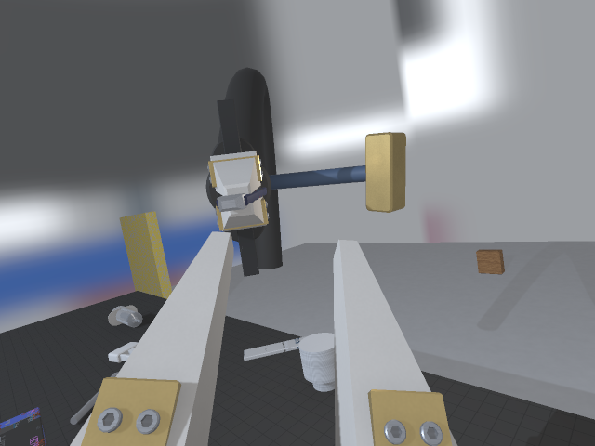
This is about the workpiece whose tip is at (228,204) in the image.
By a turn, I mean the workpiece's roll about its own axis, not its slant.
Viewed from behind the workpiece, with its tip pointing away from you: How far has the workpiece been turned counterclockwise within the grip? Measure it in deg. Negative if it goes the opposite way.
-1

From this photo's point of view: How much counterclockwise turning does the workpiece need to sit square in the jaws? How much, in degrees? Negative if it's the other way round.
-1

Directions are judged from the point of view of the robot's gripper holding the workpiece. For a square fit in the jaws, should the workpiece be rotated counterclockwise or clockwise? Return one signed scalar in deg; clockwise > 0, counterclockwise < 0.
-1
